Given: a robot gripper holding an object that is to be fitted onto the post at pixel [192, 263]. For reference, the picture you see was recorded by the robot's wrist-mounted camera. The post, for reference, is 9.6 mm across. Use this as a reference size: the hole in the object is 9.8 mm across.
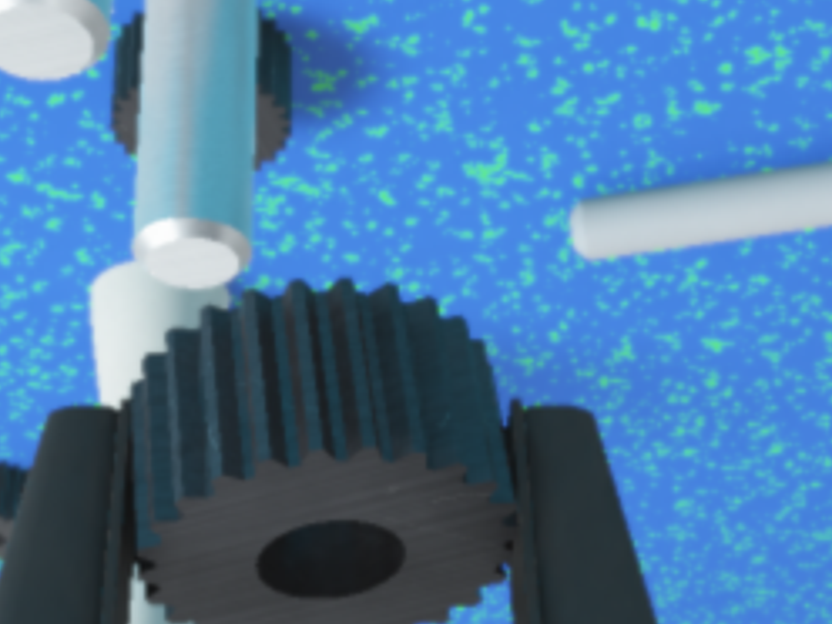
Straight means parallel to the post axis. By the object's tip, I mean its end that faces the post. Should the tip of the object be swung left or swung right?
It should be swung right.

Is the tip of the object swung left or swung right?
It's swung left.

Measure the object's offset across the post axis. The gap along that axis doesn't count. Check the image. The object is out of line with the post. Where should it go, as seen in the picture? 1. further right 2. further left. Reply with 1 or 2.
2

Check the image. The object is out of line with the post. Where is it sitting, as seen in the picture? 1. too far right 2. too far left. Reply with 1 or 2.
1

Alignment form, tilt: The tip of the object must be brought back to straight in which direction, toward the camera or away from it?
The tip must be brought back 9.1° toward the camera.

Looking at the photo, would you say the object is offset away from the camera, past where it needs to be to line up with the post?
No
